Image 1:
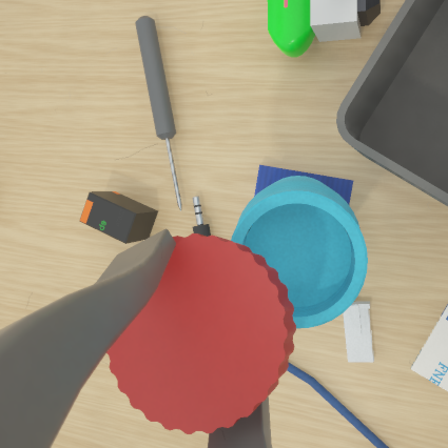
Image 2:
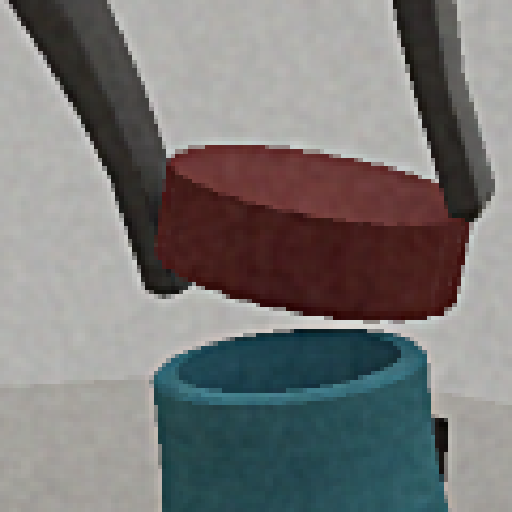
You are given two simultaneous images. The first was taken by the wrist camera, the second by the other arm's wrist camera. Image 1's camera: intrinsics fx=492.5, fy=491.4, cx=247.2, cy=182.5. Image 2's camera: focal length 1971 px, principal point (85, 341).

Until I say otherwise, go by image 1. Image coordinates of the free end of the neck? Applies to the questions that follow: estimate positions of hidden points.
(296, 260)
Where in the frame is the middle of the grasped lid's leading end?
(209, 325)
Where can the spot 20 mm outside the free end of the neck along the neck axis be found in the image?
(296, 278)
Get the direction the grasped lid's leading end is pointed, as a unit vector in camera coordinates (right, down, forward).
[0.24, 0.19, 0.95]
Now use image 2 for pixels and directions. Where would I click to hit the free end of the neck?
(287, 361)
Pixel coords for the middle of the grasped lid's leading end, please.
(304, 273)
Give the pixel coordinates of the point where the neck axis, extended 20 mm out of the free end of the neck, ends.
(272, 205)
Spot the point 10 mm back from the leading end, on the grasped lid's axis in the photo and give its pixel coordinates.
(317, 202)
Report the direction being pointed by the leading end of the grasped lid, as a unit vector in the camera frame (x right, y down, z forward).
[-0.14, 0.94, 0.30]
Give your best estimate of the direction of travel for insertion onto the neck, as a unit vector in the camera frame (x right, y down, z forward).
[0.12, 0.97, 0.23]
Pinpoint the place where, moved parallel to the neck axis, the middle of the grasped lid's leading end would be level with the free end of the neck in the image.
(308, 312)
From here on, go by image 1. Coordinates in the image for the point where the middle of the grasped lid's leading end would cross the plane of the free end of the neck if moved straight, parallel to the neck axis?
(214, 318)
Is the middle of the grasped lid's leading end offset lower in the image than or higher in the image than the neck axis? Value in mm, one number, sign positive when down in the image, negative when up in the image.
15
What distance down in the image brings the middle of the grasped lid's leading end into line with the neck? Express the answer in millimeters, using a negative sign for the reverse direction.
-15
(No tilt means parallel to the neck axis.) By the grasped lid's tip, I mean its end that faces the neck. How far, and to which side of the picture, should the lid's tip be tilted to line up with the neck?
7.9° to the left
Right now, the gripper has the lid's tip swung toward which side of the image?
Right
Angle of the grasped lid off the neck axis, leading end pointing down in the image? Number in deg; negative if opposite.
12.9
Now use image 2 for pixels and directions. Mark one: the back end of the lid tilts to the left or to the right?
right
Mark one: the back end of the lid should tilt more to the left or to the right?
left
